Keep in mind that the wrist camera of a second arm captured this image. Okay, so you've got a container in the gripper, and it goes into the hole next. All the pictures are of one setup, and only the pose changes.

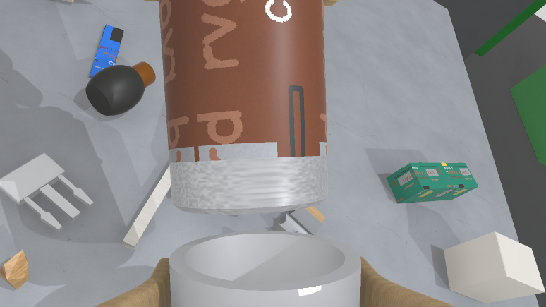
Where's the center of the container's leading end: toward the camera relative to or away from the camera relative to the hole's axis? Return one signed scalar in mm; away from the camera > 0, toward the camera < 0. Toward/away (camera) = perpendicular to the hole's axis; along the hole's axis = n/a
-0.6
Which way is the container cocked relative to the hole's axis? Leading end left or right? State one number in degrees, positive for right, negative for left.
2
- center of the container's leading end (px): (250, 202)
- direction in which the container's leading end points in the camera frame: [0.05, 0.99, 0.09]

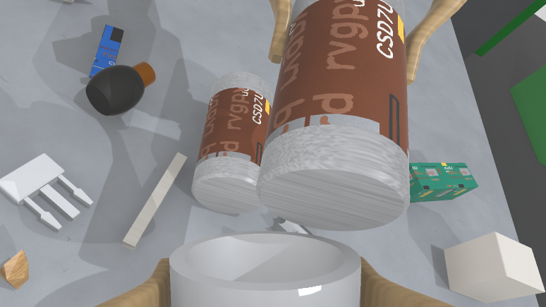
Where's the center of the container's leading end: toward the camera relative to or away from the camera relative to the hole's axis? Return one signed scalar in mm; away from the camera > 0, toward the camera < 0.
6.3
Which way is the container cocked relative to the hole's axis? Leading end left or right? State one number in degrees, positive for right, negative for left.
-7
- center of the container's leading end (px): (327, 205)
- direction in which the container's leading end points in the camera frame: [-0.19, 0.88, -0.43]

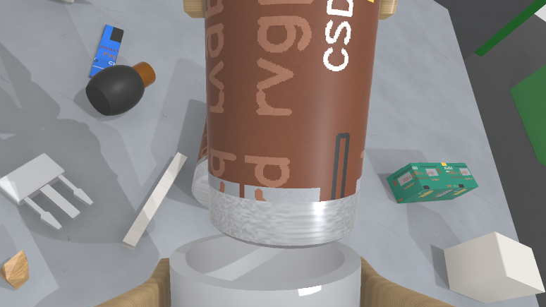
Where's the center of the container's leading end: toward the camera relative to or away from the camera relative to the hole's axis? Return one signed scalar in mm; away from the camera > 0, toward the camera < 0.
7.2
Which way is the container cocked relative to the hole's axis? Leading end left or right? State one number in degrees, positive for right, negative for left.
-2
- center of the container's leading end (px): (280, 219)
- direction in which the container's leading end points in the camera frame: [-0.01, 0.96, 0.27]

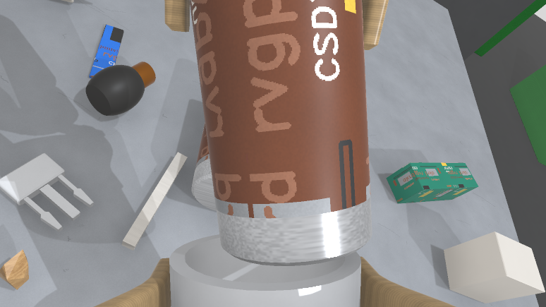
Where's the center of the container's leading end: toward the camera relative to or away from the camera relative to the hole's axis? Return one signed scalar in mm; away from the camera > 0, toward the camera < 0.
3.7
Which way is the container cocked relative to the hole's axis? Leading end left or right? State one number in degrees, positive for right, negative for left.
5
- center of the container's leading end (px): (294, 238)
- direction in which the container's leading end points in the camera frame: [0.11, 0.98, 0.17]

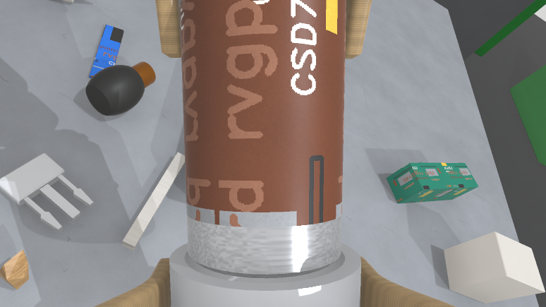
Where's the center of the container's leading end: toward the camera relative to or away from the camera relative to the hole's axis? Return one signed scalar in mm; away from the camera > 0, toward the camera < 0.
0.0
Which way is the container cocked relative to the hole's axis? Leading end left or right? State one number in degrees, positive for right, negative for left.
0
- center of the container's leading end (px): (263, 252)
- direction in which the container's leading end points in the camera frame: [0.01, 0.99, 0.11]

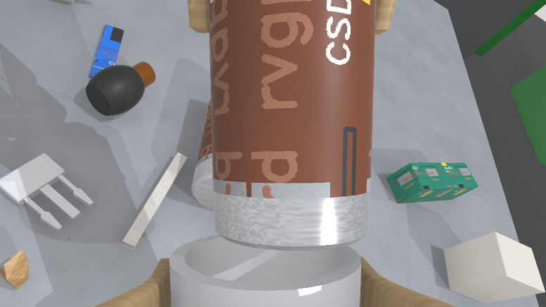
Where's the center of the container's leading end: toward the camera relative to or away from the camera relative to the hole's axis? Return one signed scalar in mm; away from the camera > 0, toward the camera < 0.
1.1
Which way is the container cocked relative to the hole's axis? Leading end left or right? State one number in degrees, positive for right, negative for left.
0
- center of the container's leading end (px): (289, 230)
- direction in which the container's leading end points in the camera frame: [0.01, 0.99, 0.11]

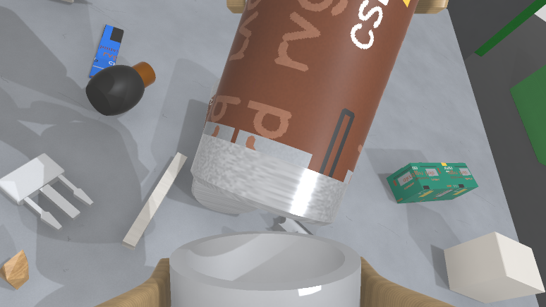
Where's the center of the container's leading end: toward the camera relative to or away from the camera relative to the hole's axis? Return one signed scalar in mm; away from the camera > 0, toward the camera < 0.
2.5
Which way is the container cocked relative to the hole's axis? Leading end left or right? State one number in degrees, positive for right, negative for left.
-20
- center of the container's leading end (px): (260, 199)
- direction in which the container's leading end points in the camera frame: [-0.33, 0.94, 0.09]

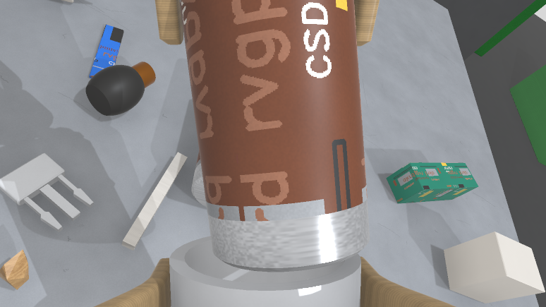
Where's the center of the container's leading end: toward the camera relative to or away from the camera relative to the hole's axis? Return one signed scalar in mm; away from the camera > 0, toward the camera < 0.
-1.7
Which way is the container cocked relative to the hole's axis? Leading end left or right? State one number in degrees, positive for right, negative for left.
6
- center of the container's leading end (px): (289, 244)
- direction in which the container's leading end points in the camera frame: [0.11, 0.99, 0.13]
